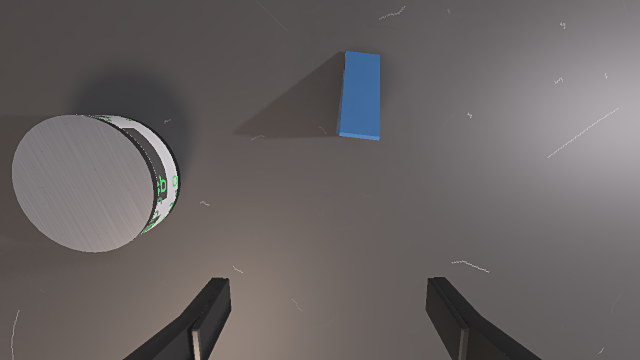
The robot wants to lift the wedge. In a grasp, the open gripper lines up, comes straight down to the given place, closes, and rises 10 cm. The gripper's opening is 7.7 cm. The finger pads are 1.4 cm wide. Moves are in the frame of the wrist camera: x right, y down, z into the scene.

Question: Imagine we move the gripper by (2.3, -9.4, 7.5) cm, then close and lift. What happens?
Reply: It's held firmly, and lifts cleanly.

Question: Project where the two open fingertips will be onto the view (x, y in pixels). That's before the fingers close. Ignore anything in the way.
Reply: (300, 104) and (419, 103)

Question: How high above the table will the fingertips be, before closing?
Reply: 1.0 cm

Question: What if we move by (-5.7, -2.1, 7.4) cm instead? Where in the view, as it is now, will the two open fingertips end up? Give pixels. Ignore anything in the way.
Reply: (177, 217) and (296, 216)

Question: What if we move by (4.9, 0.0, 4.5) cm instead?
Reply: (344, 262) and (485, 261)

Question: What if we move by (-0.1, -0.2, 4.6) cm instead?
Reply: (254, 258) and (393, 258)

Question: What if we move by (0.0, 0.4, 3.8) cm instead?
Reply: (252, 273) and (399, 273)
